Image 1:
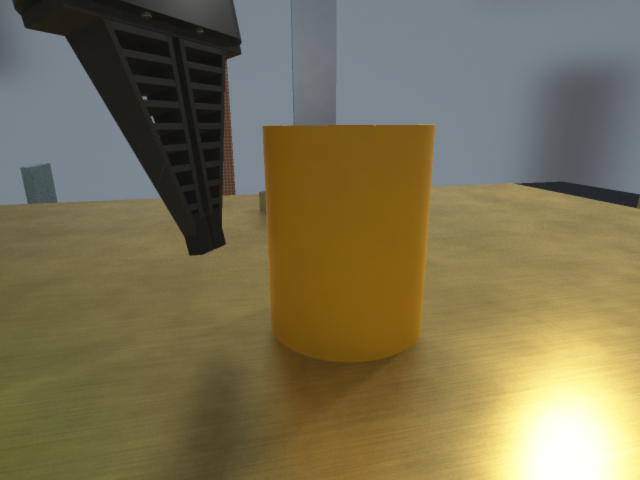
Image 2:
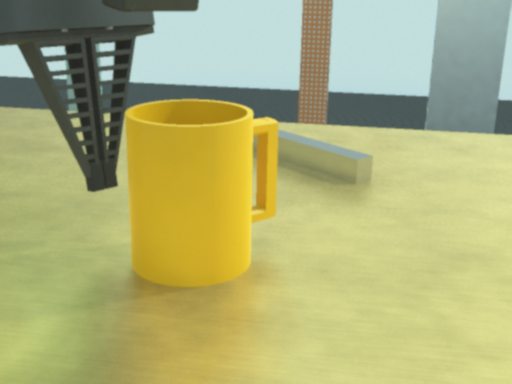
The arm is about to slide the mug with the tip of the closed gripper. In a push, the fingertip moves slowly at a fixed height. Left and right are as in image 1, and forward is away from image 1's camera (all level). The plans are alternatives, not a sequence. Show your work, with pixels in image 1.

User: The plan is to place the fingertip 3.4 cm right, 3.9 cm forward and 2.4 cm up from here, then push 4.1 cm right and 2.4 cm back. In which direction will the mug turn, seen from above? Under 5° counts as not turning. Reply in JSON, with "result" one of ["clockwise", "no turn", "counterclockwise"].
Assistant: Center of mass: (351, 239)
Path: (278, 192) to (346, 199)
Looking along the push, its line passes 1.3 cm left of the center of mass.
Pushing on the left turns it clockwise.
Answer: {"result": "clockwise"}

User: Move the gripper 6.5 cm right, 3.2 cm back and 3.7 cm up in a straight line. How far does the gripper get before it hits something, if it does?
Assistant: Path of the gripper's tip: (208, 250) to (331, 189)
Height above the table: 3.9 cm to 7.6 cm
After 3.3 cm, a finger hits the mug at (268, 222).
Answer: About 3.3 cm
